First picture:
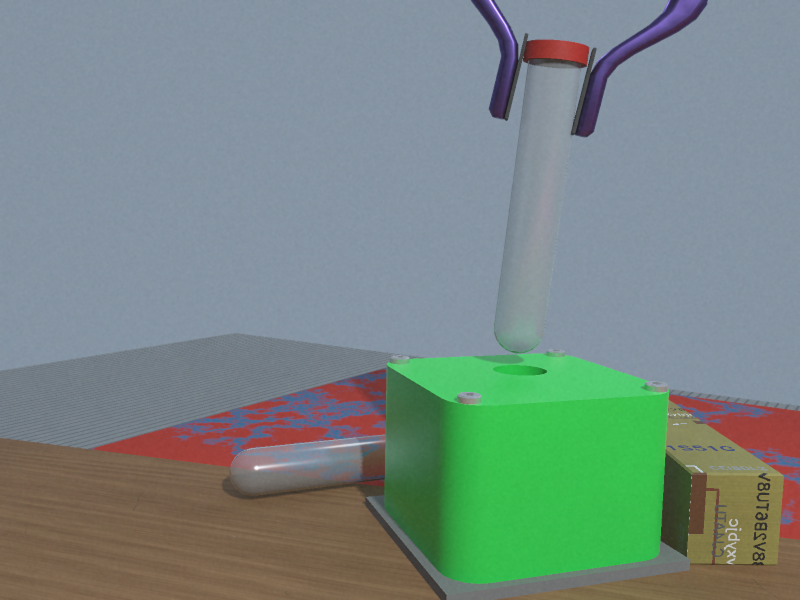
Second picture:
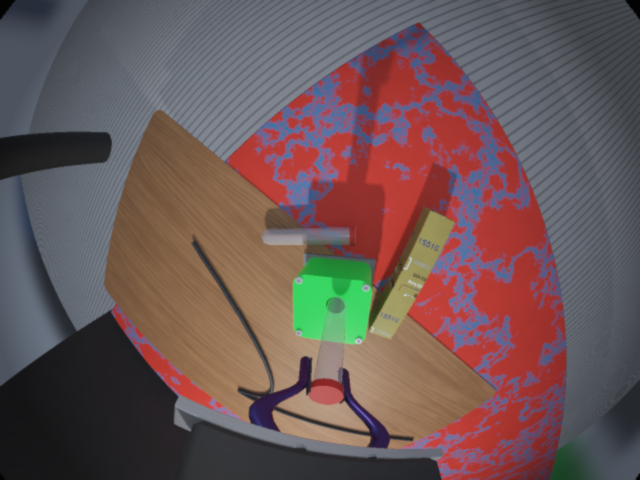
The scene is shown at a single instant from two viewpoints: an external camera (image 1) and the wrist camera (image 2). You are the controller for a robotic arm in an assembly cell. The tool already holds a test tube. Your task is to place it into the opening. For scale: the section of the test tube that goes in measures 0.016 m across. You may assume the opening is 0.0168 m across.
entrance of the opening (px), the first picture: x=519, y=370
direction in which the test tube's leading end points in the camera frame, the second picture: [0.13, -0.36, 0.93]
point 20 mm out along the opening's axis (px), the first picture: x=522, y=306
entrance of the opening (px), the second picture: x=335, y=305
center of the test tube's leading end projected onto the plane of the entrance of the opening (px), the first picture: x=515, y=365
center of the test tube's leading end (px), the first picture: x=515, y=352
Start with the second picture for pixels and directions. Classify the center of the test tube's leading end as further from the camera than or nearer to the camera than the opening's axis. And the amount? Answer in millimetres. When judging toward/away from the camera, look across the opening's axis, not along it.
nearer, 7.6 mm
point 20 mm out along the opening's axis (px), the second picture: x=332, y=317
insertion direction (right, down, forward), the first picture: [-0.02, 0.99, 0.11]
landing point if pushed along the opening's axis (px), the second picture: x=338, y=298
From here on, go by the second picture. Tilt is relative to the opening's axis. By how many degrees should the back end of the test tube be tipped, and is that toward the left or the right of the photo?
4°, toward the left.
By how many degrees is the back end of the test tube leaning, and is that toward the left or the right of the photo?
4°, toward the right.
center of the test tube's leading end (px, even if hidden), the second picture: x=337, y=300
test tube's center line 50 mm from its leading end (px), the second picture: x=332, y=341
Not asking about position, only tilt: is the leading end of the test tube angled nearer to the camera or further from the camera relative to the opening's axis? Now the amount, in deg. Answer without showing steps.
nearer, 4°
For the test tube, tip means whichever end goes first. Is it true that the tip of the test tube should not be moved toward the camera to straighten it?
Yes
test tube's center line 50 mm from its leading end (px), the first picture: x=536, y=195
